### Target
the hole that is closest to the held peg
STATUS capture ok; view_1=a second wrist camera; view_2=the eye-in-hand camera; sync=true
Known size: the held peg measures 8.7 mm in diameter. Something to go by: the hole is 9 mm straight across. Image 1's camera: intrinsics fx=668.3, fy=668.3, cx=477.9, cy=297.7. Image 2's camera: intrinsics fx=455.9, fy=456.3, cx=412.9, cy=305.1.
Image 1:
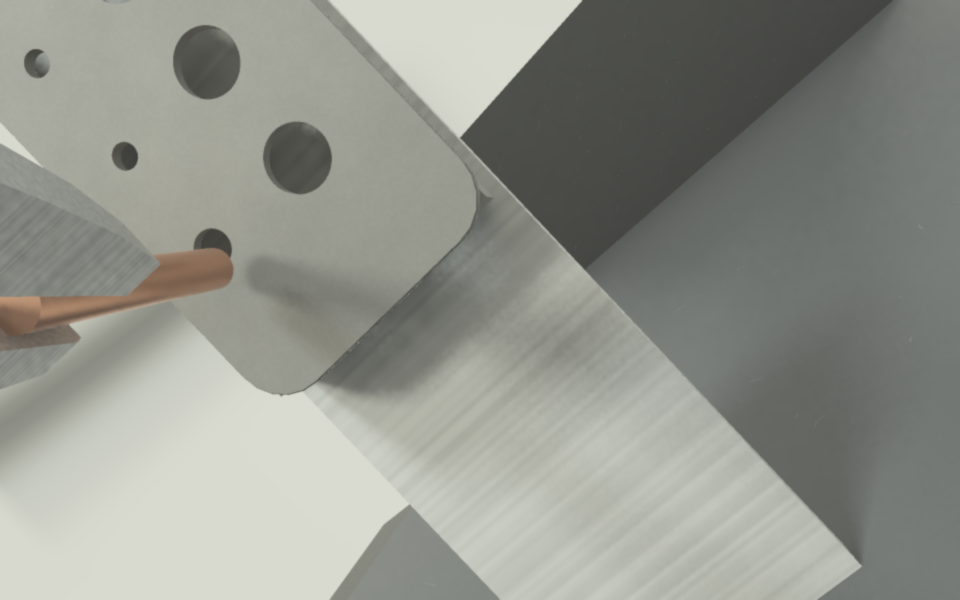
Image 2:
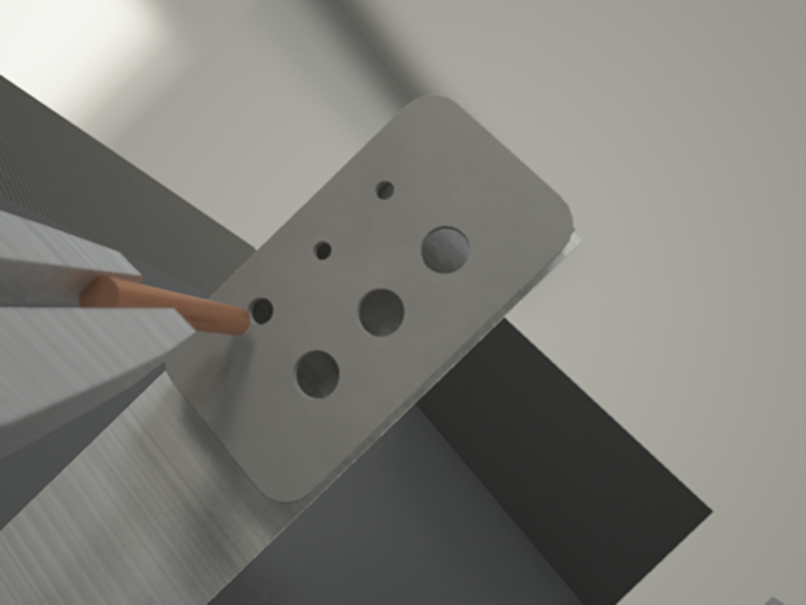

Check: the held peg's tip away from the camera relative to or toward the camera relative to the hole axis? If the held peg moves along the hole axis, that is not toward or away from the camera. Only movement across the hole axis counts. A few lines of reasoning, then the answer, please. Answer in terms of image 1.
Image 1: leading end at (213, 268), hole at (212, 248)
Image 2: leading end at (236, 321), hole at (260, 310)
Let g be the gap along the axis, d the offset away from image 1's camera, and s the offset downward in image 1
s ≈ 4.3 mm
In image 1 it looks 0.4 mm out along the axis: 0.48 g + 0.87 d - 0.02 s = 0.4
In image 2 it looks 4.8 mm across the axis (down is positive): -0.93 d + 0.36 s = 4.8
Solving: g = 7.4 mm, d = -3.5 mm
So: toward
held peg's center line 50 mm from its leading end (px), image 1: (23, 301)
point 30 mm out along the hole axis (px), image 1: (124, 258)
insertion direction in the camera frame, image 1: [0.12, -0.13, 0.98]
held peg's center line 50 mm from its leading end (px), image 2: (107, 299)
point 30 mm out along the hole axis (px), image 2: (206, 297)
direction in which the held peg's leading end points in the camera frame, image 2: [0.13, 0.12, 0.98]
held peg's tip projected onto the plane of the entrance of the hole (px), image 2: (248, 323)
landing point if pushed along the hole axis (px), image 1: (230, 266)
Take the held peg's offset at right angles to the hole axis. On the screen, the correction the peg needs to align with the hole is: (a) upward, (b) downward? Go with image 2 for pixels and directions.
(a) upward
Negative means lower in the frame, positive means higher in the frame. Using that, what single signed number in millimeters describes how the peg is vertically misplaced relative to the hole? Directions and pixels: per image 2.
-4.7 mm
